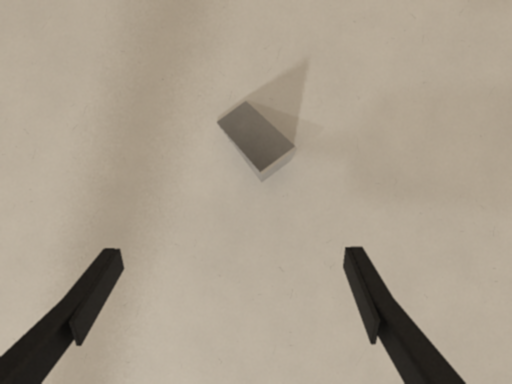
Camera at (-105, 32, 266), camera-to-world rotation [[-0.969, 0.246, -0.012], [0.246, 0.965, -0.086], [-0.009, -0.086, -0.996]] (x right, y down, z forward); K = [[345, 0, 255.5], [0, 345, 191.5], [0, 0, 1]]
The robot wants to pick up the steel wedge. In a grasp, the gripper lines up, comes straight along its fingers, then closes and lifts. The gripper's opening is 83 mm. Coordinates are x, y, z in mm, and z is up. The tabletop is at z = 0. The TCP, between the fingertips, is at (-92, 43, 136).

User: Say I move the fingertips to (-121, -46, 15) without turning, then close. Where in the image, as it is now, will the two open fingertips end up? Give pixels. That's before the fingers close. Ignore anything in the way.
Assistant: (198, 115) and (309, 114)

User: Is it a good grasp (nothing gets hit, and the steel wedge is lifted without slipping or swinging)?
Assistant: No

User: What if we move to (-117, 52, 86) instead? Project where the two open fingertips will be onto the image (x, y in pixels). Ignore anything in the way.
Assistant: (210, 253) and (370, 252)

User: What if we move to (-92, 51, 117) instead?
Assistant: (143, 271) and (338, 270)

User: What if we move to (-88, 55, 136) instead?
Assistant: (118, 293) and (341, 291)

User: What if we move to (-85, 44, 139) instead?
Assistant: (99, 268) and (327, 266)

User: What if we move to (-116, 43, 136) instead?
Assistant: (185, 242) and (405, 240)

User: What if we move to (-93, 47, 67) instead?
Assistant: (172, 252) and (317, 251)
